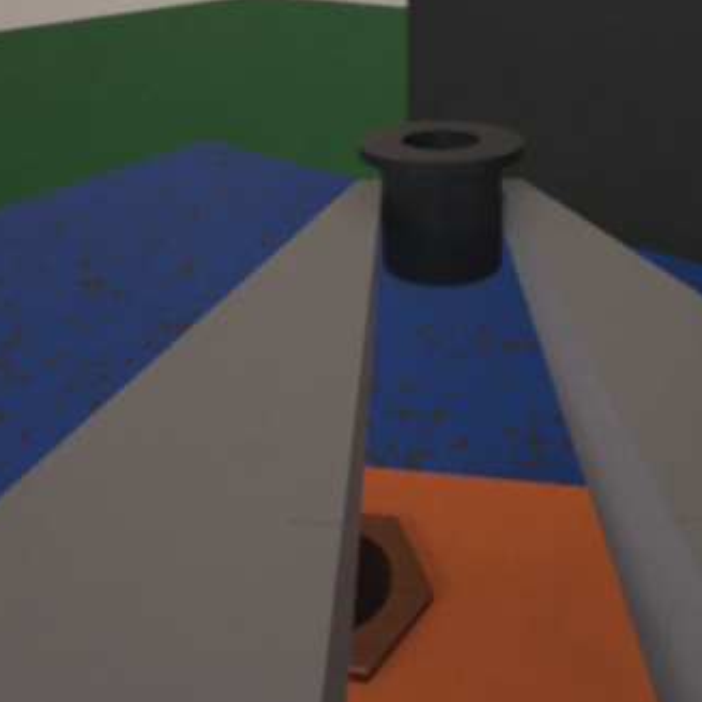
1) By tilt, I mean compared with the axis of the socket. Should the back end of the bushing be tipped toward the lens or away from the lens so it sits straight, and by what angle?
Toward the lens, 3.9°
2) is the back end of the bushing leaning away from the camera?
yes
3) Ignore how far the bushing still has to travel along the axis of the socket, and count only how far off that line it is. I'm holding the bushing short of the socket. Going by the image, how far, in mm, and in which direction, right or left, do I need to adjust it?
18 mm, left
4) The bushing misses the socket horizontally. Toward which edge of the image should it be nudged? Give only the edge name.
left
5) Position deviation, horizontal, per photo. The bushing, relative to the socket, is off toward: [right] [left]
Right
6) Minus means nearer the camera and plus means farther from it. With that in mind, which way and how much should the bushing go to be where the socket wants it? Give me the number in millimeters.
-3 mm
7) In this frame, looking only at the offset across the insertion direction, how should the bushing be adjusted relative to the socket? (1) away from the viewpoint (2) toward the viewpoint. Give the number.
2
